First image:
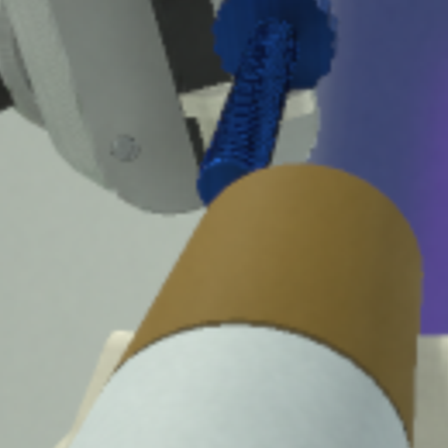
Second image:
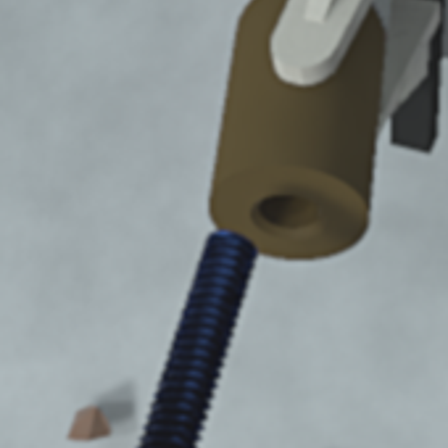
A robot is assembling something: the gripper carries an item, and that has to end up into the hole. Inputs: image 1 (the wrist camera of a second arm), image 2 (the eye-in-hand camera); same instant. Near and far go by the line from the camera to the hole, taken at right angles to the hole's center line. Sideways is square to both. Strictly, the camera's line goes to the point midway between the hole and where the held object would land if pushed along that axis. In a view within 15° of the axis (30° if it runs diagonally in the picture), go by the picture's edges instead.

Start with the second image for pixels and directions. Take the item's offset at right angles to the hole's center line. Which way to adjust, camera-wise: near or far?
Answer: Far.

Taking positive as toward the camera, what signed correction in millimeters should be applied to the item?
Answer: -8.7 mm

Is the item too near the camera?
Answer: Yes

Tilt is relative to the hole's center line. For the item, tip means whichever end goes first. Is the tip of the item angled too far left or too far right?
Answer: Too far right

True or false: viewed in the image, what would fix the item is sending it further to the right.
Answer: True

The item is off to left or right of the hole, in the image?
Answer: Left
